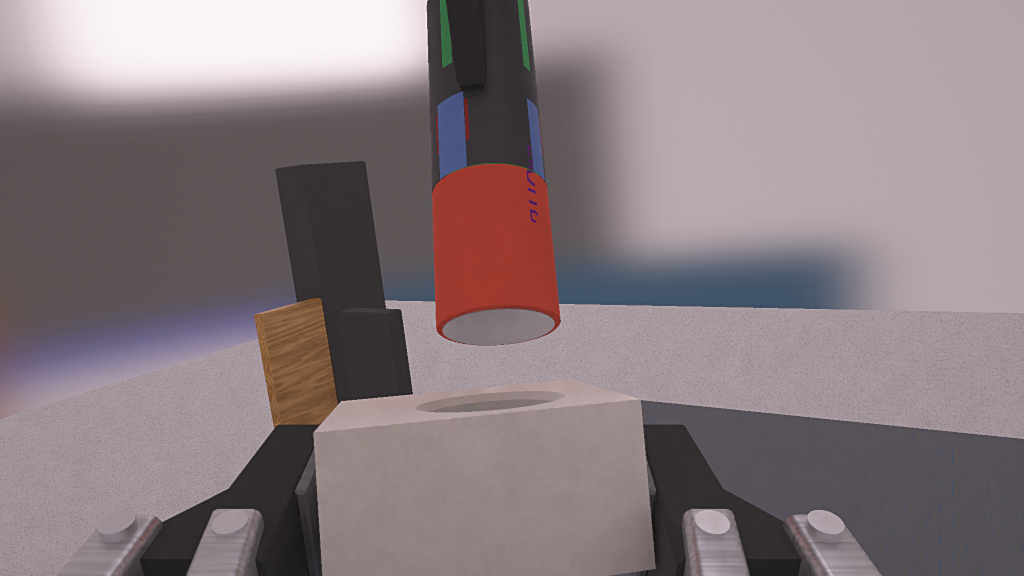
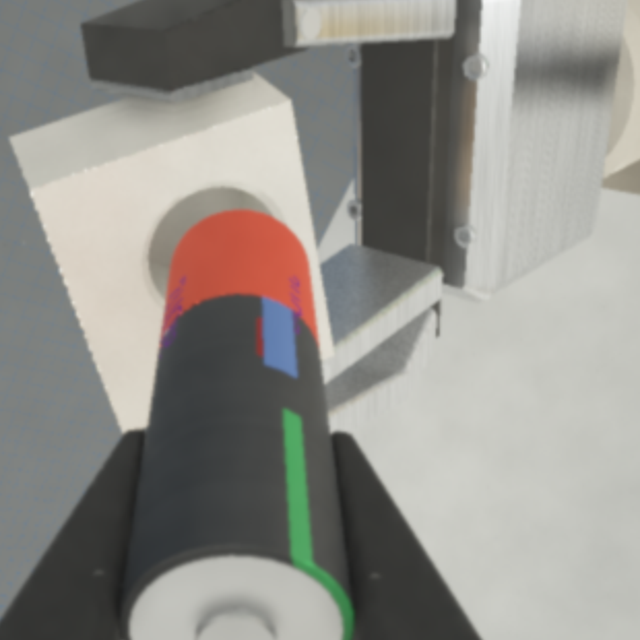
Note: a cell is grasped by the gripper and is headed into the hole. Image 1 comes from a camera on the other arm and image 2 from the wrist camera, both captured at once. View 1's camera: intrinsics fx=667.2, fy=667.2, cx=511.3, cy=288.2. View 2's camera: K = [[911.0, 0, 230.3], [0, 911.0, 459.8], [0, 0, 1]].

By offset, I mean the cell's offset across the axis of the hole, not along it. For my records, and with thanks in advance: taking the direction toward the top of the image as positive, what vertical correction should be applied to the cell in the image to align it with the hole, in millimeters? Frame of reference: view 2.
-2 mm
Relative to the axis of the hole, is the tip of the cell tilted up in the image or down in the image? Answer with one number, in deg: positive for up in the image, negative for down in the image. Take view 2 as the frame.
1
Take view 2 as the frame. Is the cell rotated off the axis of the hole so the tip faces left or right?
right
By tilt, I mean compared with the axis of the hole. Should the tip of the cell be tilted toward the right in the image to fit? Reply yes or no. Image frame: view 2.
no
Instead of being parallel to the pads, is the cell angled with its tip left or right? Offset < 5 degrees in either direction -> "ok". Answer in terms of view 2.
ok
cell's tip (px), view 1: (498, 328)
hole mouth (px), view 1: (490, 400)
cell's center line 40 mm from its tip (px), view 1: (485, 128)
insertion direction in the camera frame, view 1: [0.08, 1.00, -0.05]
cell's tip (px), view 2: (240, 275)
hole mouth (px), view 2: (217, 257)
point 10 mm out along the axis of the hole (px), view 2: (236, 283)
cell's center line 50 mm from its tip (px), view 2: (237, 489)
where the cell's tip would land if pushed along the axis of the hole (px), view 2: (216, 244)
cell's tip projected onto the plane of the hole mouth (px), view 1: (504, 399)
